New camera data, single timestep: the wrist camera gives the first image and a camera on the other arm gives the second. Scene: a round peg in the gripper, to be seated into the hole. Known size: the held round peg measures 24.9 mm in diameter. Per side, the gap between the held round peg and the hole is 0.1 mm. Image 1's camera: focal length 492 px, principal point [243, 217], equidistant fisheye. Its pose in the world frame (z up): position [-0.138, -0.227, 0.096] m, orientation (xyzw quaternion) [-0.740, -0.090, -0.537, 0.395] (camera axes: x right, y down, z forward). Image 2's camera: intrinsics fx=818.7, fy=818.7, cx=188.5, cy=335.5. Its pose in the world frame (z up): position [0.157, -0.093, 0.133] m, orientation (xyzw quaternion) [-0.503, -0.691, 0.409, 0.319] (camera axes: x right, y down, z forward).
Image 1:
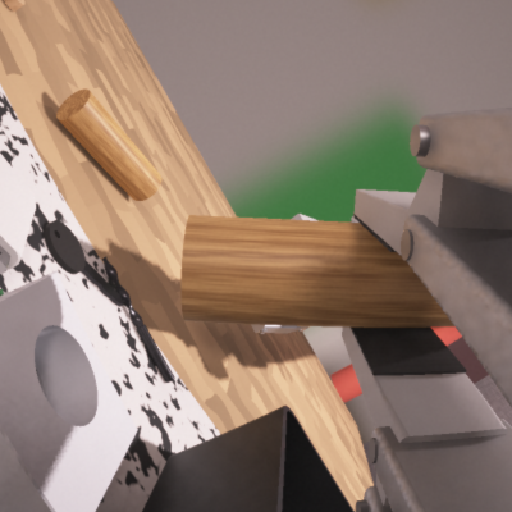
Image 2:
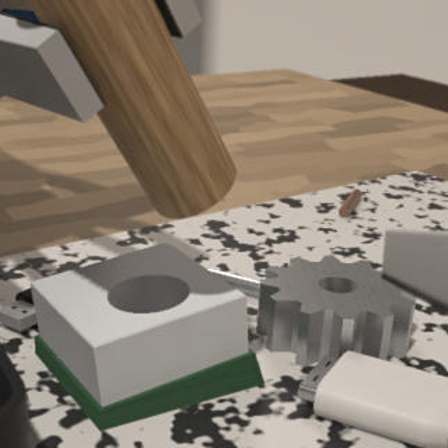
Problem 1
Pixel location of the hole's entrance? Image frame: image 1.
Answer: [68, 375]

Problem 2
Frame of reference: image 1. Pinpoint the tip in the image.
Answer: [188, 268]

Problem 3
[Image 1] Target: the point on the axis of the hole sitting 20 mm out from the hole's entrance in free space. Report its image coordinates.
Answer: [140, 349]

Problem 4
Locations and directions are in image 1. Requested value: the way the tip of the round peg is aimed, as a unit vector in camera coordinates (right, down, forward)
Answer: [-1.00, -0.05, 0.00]

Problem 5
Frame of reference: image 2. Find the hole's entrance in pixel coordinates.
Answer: [148, 293]

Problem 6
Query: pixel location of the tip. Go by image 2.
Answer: [194, 186]

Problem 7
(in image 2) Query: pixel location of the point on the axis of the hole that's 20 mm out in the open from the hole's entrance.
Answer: [142, 232]

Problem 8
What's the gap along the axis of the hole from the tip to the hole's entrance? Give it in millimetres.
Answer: 34.8 mm

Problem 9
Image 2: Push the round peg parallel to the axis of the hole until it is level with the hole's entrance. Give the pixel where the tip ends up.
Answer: [201, 298]

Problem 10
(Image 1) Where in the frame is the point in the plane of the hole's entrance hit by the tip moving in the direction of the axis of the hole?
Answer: [67, 317]

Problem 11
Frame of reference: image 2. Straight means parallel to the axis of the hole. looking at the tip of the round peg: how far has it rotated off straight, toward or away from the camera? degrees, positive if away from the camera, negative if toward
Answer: +16°

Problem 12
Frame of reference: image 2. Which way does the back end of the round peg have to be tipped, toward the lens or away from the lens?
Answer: Away from the lens

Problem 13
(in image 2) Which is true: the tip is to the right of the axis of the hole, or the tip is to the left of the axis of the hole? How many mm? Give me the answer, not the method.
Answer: Right, 15.7 mm

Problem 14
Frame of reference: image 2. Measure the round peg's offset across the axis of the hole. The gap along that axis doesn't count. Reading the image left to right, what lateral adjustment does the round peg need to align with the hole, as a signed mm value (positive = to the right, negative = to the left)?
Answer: -15.7 mm

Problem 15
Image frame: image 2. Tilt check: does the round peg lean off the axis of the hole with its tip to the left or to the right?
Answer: Right

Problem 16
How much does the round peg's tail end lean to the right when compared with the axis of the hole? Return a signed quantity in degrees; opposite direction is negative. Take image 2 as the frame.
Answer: -21

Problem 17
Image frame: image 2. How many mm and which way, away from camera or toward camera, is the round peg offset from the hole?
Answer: 6.0 mm toward the camera.

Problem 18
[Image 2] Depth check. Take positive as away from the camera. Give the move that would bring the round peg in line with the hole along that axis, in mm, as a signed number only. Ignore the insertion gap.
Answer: +6.0

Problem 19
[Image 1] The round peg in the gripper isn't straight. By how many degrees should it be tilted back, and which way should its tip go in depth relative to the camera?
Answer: 9°, tip away from the camera

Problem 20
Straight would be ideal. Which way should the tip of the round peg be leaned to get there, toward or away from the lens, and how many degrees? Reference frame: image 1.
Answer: Away from the lens, 9°

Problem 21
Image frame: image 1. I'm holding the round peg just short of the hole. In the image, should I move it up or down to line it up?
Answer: down

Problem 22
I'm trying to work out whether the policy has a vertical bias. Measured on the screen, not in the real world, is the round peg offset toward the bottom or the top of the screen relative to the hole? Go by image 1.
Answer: Top

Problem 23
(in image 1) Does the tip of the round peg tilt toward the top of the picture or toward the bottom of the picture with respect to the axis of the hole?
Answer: Up

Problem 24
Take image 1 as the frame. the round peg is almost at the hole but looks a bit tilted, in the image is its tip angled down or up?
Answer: its tip is angled up.
